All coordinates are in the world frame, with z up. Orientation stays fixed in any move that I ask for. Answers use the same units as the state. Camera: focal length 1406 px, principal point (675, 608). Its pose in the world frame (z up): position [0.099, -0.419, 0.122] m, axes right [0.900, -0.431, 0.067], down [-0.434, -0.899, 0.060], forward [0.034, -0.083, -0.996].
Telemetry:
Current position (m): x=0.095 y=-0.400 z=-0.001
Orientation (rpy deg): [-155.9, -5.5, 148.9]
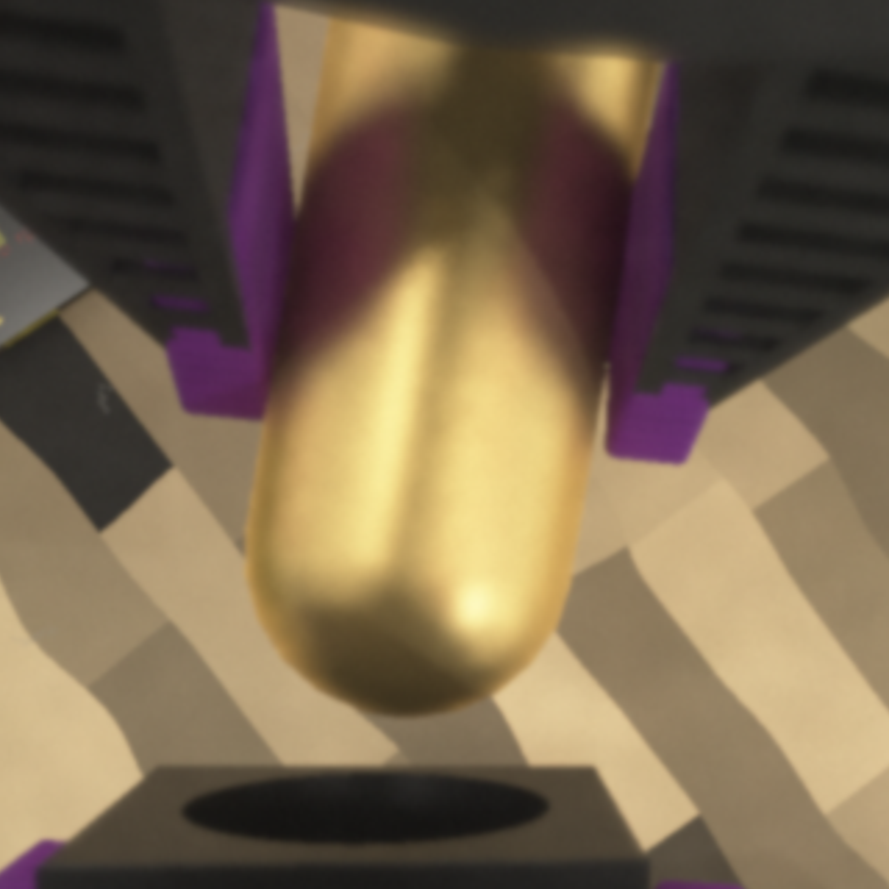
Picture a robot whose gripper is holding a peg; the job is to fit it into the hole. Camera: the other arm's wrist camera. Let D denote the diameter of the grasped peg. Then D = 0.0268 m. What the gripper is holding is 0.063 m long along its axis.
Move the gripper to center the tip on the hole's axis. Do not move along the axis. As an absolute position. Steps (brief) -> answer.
Now at x=0.095 y=-0.400 z=-0.001
Move by x=0.000 y=0.000 z=0.008
x: 0.095 + 0.000 = 0.095
y: -0.400 + 0.000 = -0.400
z: -0.001 + 0.008 = 0.007
=> x=0.095 y=-0.400 z=0.007
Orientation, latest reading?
[-155.9, -5.5, 148.9]
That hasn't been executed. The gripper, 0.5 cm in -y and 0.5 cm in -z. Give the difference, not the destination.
x=0.000 y=-0.005 z=-0.005
